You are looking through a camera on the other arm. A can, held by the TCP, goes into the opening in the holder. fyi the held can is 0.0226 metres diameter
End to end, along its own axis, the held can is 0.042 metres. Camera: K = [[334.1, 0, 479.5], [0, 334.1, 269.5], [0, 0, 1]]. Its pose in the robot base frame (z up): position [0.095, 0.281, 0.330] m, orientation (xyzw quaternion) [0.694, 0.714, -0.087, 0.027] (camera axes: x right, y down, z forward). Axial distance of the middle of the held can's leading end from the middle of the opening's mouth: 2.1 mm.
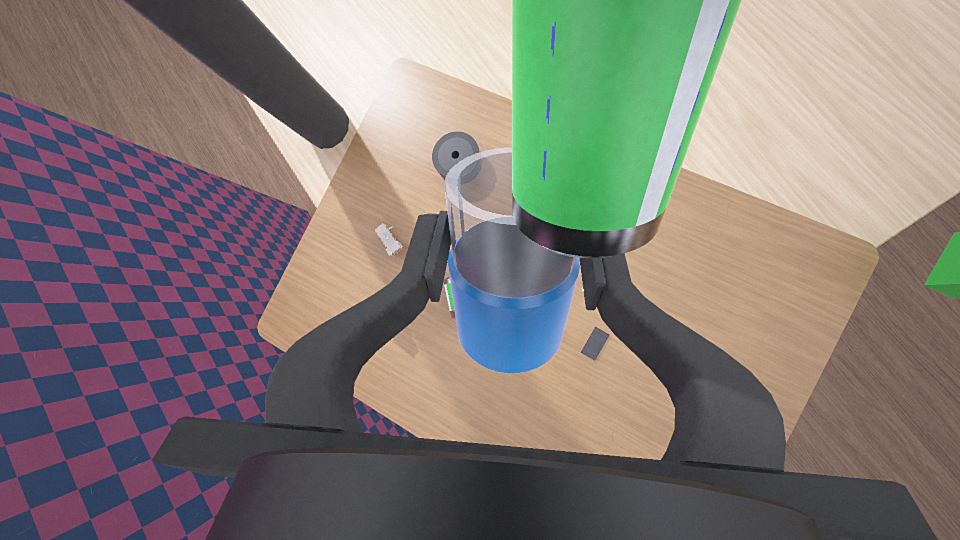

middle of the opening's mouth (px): (516, 180)
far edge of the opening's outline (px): (523, 152)
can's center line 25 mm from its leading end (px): (611, 39)
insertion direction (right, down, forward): [0.03, 0.70, 0.71]
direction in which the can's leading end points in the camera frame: [0.07, 0.74, 0.67]
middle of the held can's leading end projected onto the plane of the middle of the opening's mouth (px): (578, 231)
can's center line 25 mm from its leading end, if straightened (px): (621, 41)

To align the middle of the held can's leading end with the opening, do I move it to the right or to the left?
left

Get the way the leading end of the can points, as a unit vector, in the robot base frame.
[0.68, -0.03, -0.74]

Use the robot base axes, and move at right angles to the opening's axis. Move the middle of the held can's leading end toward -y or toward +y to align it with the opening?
-y

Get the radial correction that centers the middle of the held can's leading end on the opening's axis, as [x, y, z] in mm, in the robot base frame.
[-12.7, -11.3, -9.6]

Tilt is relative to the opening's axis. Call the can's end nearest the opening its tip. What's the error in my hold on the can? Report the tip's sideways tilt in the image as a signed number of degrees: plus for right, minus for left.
2°

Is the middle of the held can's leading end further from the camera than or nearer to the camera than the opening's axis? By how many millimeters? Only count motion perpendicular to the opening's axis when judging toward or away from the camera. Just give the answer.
nearer, 15 mm

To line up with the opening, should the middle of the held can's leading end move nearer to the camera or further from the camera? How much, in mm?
further, 15 mm

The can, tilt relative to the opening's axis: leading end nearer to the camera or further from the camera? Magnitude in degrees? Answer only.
nearer, 2°

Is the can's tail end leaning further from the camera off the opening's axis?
yes
